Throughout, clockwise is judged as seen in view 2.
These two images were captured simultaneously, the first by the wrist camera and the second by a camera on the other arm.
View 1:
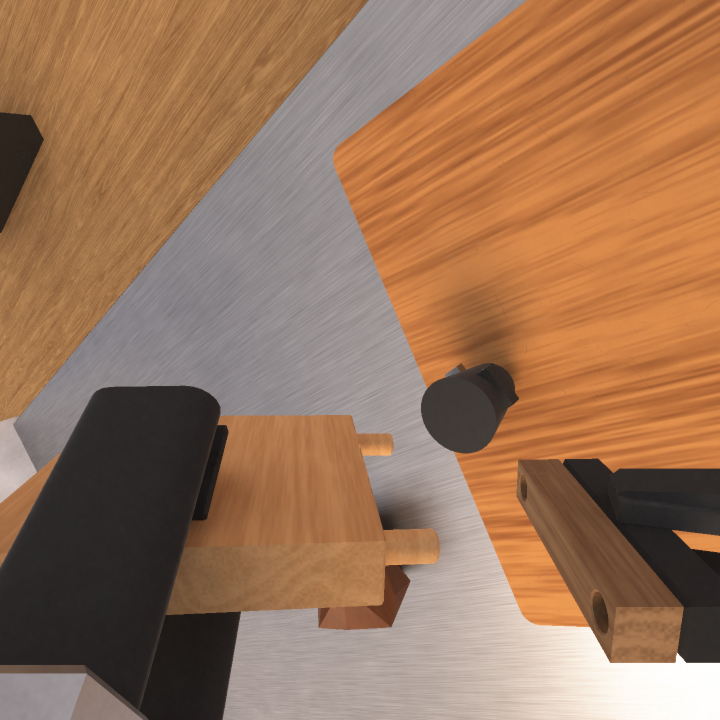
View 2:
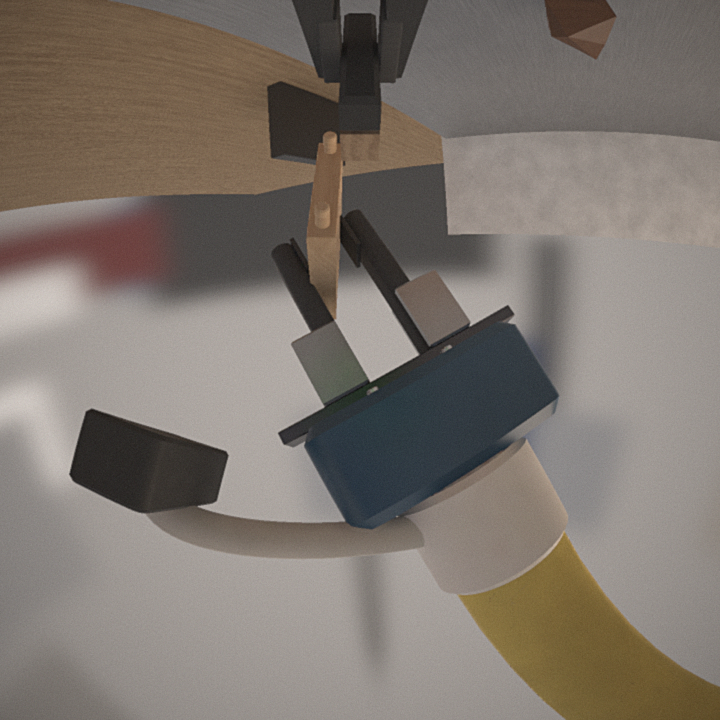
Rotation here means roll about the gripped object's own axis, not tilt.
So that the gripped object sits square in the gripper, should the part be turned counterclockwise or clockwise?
counterclockwise
